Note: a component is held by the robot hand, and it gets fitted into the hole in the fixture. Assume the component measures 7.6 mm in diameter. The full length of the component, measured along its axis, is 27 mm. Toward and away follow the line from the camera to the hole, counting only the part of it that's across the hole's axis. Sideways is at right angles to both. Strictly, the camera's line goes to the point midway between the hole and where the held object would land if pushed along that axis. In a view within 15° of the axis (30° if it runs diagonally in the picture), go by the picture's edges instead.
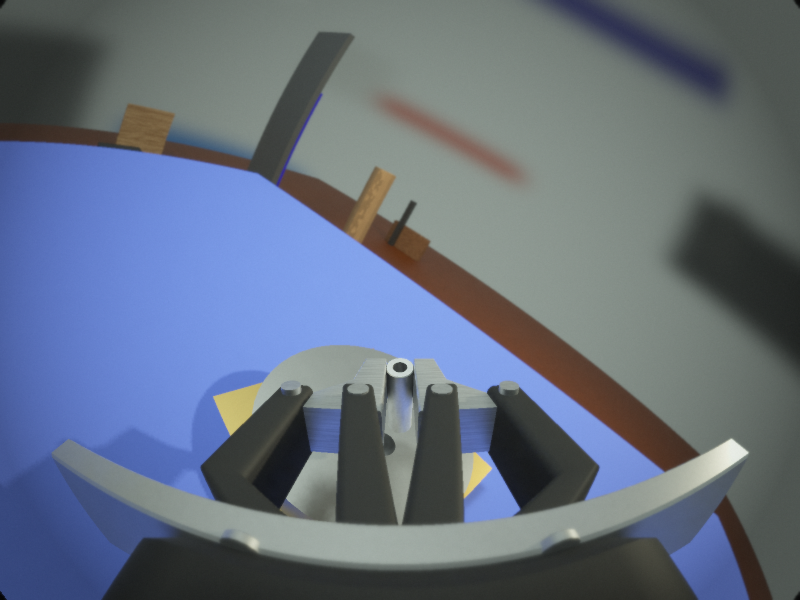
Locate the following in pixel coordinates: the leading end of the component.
(399, 423)

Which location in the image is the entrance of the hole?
(382, 443)

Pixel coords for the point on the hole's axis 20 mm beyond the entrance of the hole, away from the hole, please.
(401, 412)

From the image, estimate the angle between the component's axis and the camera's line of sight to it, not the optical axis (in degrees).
34°

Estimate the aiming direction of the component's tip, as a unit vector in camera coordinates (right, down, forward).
[0.00, 0.84, 0.54]

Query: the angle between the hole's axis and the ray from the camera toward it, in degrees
36°

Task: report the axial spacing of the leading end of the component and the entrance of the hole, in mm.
14 mm

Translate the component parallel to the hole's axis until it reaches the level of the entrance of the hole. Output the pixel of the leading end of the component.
(386, 443)

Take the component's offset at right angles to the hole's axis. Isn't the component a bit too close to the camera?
No

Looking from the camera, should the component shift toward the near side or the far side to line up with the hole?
Near side

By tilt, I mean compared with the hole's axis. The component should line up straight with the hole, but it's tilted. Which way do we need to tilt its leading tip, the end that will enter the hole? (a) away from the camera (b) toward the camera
b

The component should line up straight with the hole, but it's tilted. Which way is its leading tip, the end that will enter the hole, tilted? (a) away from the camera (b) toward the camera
a

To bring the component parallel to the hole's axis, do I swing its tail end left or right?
Right

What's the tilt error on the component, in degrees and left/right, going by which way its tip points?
18° right
